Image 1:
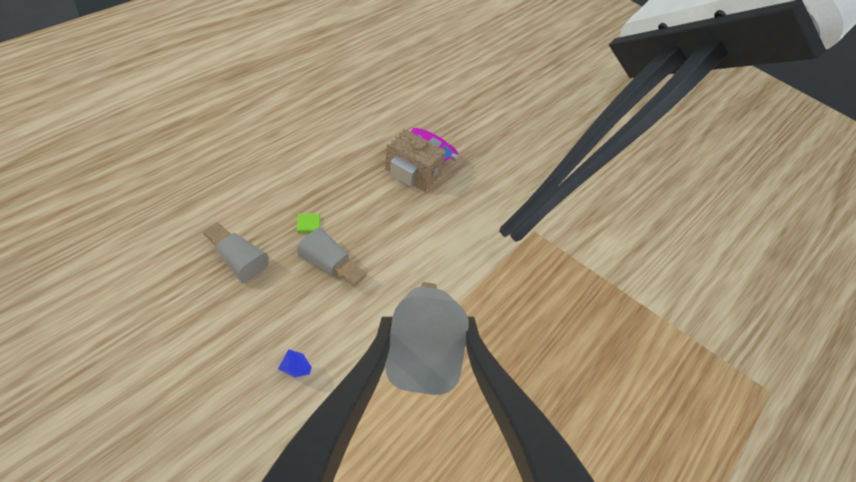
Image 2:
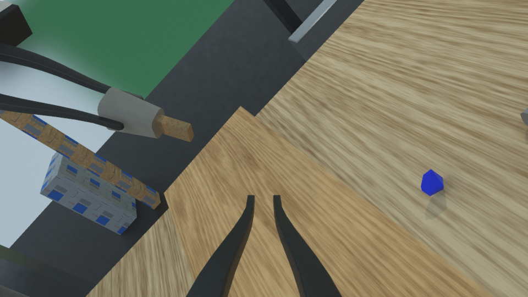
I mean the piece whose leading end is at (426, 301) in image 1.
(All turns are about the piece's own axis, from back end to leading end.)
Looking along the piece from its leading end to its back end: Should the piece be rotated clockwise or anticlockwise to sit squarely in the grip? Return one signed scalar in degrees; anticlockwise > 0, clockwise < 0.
-9

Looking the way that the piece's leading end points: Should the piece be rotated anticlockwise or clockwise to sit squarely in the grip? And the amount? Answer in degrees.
anticlockwise, 9°
